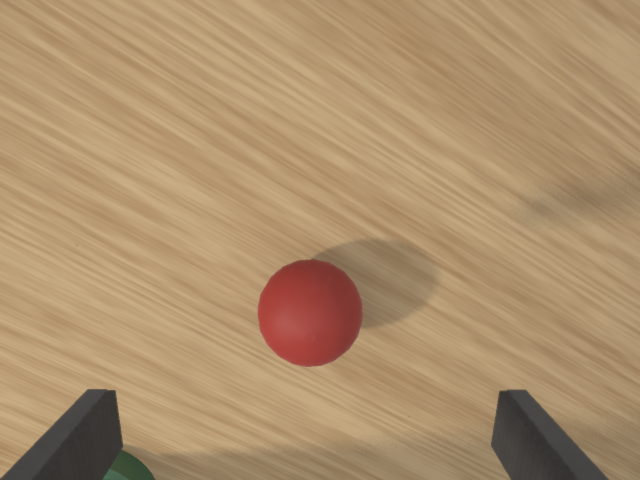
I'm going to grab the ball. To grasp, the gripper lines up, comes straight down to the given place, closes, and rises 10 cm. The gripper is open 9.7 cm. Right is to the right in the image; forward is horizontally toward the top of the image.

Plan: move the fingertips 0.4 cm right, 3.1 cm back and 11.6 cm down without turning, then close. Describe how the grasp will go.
It's held firmly, and lifts cleanly.

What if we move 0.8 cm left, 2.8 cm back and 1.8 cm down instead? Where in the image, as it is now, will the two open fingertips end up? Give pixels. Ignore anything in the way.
(135, 452) and (435, 451)

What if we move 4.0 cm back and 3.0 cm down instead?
(176, 452) and (442, 452)

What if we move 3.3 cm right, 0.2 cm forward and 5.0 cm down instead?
(271, 320) and (519, 321)

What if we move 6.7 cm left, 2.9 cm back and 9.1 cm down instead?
(83, 340) and (274, 341)

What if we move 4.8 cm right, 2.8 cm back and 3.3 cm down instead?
(308, 417) and (572, 417)

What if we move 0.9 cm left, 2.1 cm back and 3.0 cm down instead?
(145, 409) and (422, 409)

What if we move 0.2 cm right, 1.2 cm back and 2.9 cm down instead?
(173, 387) and (456, 387)
